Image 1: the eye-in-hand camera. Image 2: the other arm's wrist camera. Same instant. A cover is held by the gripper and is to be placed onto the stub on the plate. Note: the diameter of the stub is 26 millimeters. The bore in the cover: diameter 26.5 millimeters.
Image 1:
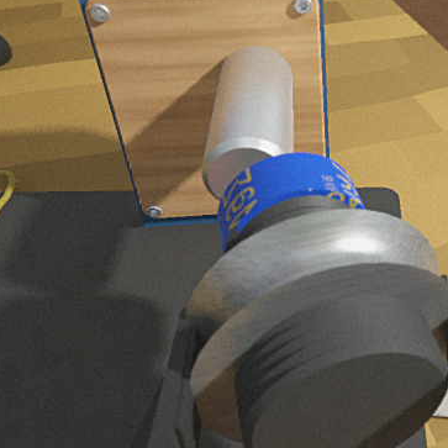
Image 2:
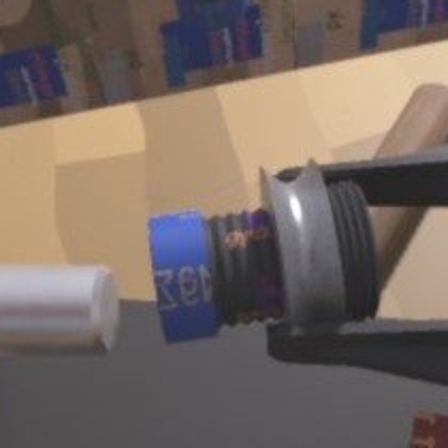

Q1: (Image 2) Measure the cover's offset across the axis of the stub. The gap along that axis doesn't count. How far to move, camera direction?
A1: 7.5 mm toward the camera.
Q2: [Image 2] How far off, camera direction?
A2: 7.5 mm too far from the camera.
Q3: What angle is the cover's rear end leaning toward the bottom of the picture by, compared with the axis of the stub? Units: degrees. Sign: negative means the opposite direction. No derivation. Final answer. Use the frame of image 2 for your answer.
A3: -9
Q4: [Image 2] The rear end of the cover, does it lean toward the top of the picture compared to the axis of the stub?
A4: yes
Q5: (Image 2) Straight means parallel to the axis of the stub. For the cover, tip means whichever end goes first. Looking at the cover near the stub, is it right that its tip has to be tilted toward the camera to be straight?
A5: No
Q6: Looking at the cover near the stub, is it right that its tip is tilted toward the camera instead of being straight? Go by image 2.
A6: Yes
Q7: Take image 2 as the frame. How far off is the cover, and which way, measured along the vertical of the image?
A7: 8.6 mm toward the top
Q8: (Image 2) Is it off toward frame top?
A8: Yes
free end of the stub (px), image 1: (247, 179)
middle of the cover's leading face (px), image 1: (288, 208)
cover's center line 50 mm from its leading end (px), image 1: (337, 366)
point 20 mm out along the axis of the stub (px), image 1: (243, 227)
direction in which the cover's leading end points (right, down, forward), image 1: [-0.29, -0.57, 0.77]
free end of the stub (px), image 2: (109, 310)
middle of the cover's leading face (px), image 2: (157, 280)
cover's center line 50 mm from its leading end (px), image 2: (326, 254)
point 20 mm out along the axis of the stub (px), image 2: (179, 310)
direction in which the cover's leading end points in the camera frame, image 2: [-0.99, 0.15, -0.01]
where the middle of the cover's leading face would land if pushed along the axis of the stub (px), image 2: (116, 280)
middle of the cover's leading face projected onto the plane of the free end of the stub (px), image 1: (288, 180)
